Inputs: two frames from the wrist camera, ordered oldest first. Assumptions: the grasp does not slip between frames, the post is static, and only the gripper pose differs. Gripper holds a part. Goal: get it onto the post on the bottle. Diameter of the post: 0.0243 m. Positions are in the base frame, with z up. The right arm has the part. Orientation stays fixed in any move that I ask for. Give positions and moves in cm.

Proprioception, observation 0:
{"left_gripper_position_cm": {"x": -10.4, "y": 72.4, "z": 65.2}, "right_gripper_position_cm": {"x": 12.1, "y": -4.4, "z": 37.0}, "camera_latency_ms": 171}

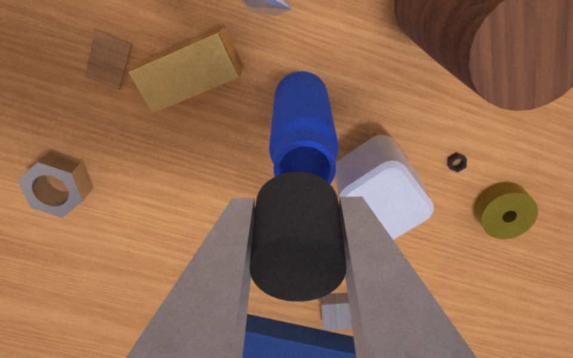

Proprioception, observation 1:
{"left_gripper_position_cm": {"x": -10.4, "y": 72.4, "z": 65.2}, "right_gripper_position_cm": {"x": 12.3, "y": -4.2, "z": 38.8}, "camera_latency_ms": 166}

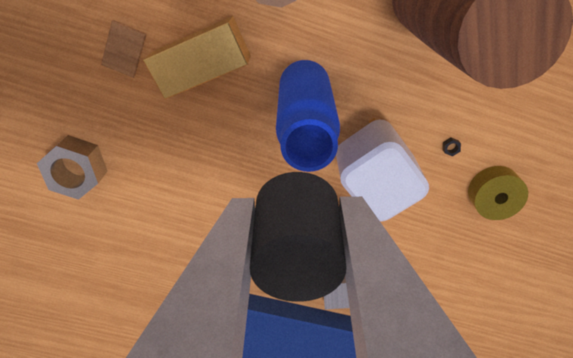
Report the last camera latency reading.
166 ms
